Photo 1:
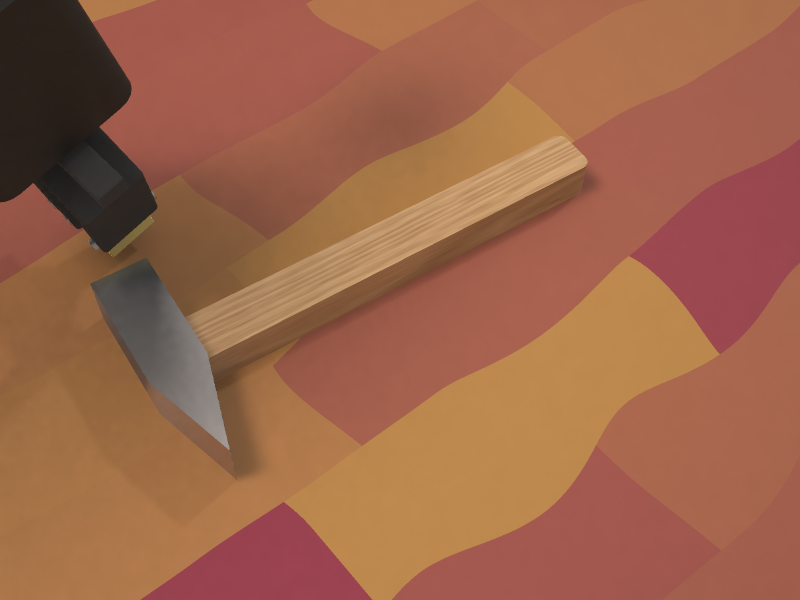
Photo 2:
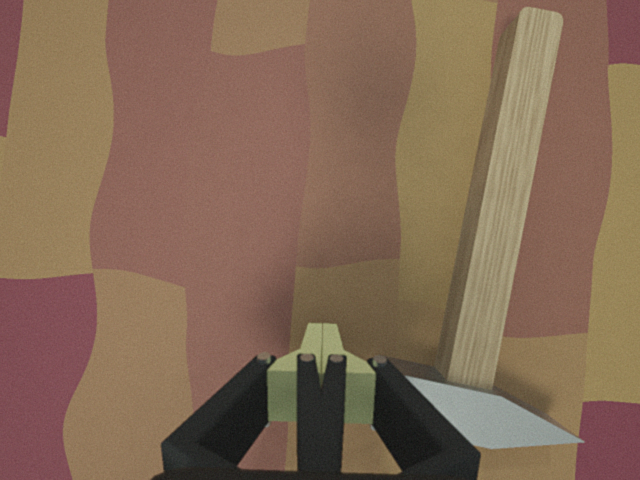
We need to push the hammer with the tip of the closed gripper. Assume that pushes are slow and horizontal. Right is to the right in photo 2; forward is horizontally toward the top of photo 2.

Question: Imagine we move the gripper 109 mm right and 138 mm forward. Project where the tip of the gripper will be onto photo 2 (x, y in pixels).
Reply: (559, 43)

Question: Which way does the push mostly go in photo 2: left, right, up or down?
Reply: up

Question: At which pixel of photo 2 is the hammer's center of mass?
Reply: (457, 377)

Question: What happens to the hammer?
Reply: It slides, and turns clockwise by about 15° (seen from above).
